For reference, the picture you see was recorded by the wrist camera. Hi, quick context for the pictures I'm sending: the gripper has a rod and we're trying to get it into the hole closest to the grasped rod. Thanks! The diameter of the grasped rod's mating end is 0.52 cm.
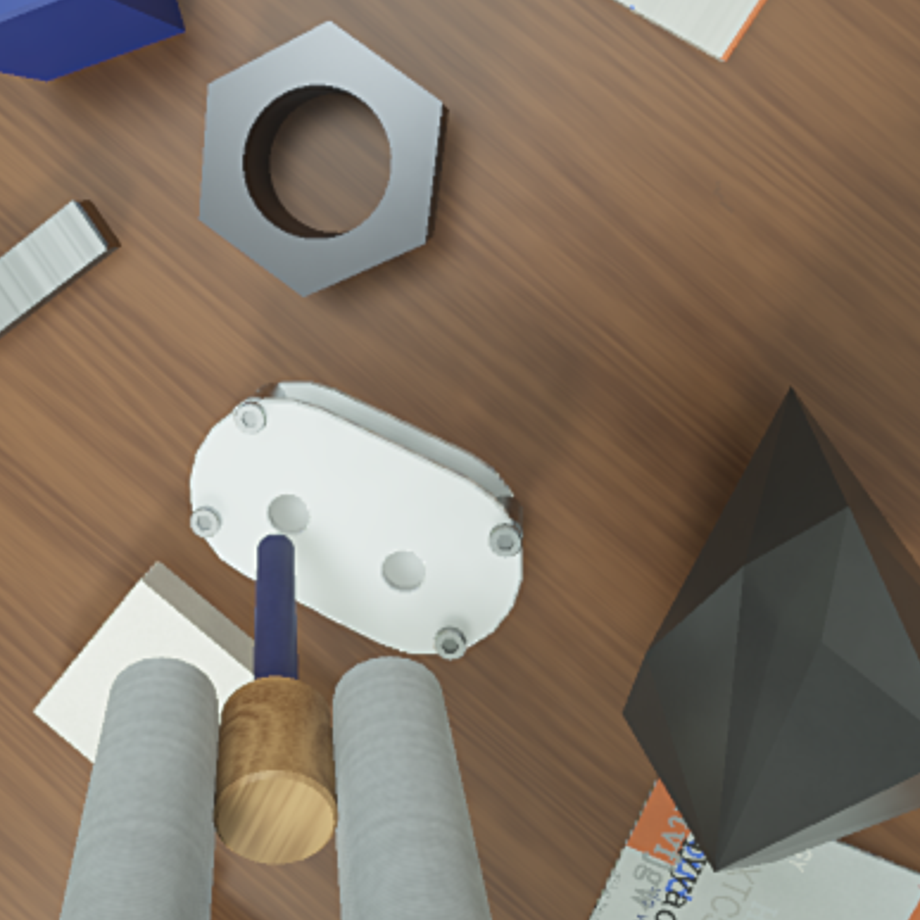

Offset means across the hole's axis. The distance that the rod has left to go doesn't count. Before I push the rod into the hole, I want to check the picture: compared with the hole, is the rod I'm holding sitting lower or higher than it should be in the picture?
lower

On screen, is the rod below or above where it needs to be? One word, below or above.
below

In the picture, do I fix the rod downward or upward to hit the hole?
Fix it upward in the picture.

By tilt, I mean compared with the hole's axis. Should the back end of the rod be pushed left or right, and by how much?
Left, 12°

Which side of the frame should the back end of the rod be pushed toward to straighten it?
Left

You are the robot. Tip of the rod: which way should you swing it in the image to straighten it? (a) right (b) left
a

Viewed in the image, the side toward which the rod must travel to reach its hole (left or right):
Left

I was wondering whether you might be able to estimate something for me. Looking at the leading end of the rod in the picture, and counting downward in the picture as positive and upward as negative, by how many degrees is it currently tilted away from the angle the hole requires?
-12°
